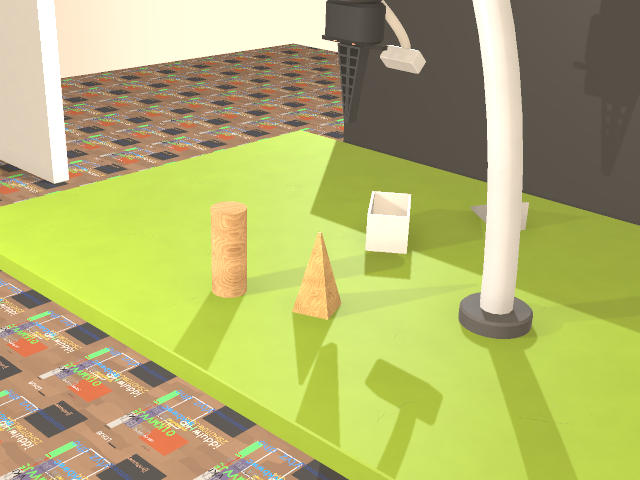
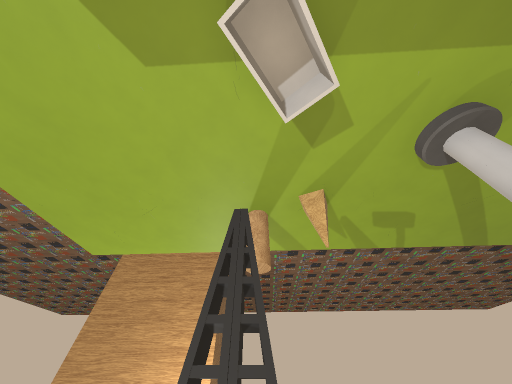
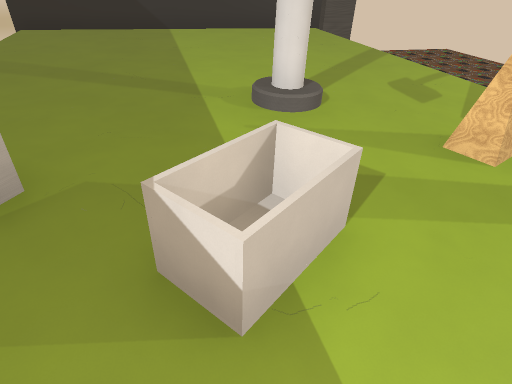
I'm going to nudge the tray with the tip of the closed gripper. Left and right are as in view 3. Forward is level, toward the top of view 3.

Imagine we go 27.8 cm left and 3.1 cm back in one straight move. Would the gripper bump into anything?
No
